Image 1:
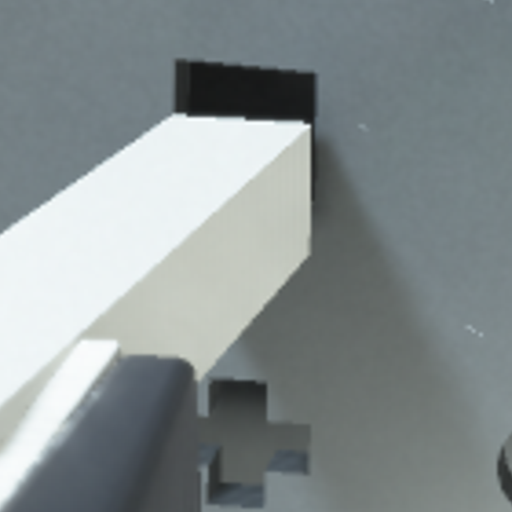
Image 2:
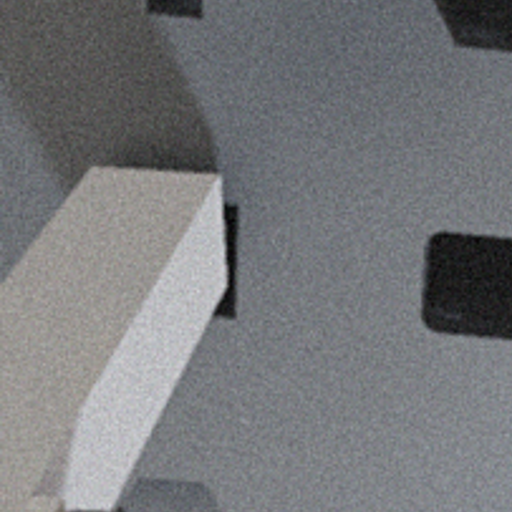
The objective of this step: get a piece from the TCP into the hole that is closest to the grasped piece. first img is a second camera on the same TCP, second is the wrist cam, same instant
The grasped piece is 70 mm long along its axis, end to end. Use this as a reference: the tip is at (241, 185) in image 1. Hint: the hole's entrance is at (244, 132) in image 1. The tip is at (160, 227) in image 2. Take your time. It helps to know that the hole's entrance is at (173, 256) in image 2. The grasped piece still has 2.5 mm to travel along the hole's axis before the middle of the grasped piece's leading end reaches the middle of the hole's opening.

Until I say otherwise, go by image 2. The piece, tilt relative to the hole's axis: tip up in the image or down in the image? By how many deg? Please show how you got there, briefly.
Tip at (160, 227)
30 mm back along its center line: (56, 392)
If it were straight, that would be at (50, 358)
The difference has a component of 35.5 px down in the image
At about 11.9 px/mm, that's 35.5 / 11.9 = 3.0 mm
Its back end leans asin(3.0 / 30) = 6° that way, so its tip points up in the image
Final answer: Up, 6°
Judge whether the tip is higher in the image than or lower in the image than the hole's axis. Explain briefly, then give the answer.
Tip at (160, 227), hole at (173, 256)
Gap along the axis ≈ 2.5 mm
Pushed straight in, it lands at (167, 218)
Its miss has a component of 38.4 px up in the image
Scale that way ≈ 10.0 px/mm
Offset = 38.4 / 10.0 = 3.8 mm
Final answer: Higher
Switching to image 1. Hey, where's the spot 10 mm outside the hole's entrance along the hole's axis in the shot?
(210, 173)
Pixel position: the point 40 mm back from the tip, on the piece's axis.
(67, 342)
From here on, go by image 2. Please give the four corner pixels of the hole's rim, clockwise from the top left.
(110, 192), (237, 205), (234, 318), (111, 306)
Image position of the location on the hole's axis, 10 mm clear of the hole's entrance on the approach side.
(142, 295)
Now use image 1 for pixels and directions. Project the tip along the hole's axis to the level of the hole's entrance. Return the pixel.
(249, 175)
